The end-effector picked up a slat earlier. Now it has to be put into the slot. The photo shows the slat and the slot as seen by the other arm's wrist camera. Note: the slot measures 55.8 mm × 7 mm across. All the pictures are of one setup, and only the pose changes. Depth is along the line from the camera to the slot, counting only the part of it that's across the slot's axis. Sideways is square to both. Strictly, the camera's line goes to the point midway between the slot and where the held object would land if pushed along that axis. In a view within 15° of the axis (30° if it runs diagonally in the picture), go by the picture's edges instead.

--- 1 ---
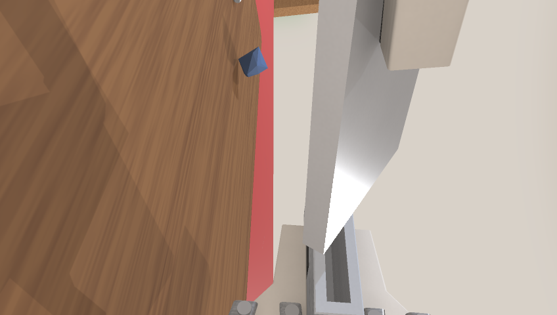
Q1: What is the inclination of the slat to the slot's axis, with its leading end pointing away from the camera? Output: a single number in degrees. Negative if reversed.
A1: -6
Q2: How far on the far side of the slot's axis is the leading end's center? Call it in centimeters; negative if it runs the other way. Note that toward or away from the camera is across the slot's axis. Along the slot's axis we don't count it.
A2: +0.3
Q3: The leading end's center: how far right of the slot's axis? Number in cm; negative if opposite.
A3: +0.5
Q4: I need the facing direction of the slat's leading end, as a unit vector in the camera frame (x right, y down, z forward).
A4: [0.00, 0.78, 0.63]

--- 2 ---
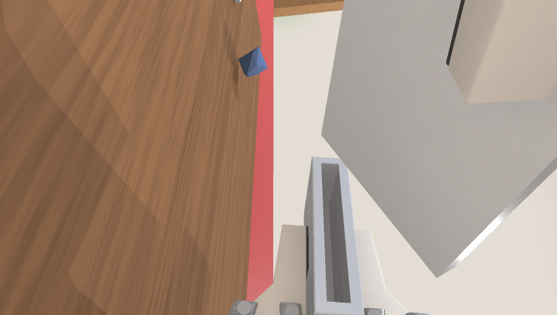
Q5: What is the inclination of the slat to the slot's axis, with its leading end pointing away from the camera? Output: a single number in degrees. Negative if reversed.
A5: +5
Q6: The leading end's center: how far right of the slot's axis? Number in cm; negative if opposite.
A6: +1.1
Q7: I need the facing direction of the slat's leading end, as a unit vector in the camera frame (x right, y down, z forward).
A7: [-0.03, 0.64, 0.77]

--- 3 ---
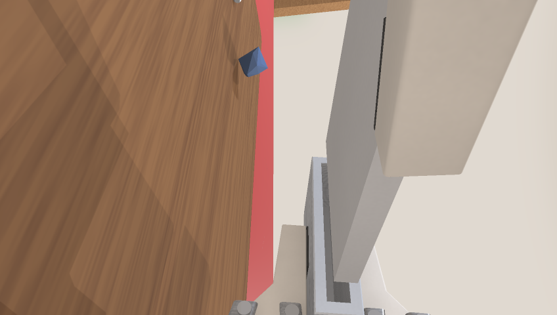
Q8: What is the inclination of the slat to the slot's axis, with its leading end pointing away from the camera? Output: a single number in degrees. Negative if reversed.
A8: 0
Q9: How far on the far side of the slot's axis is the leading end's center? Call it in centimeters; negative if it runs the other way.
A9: 0.0
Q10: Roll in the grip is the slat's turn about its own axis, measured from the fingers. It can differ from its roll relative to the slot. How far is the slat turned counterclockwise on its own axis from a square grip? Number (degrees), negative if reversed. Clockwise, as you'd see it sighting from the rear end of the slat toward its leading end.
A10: 0
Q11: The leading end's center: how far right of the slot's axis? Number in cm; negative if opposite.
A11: 0.0
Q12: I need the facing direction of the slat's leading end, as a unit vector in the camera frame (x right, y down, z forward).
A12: [-0.03, 0.70, 0.71]

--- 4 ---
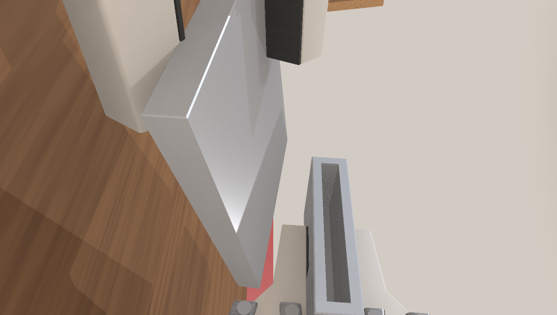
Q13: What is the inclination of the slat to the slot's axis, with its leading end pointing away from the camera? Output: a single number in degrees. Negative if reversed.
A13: +9
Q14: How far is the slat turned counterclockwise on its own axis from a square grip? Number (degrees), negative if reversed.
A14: +29
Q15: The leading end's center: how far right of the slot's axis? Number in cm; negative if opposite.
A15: -2.3
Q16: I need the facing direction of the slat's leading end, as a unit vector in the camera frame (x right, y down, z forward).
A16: [0.08, 0.59, 0.80]
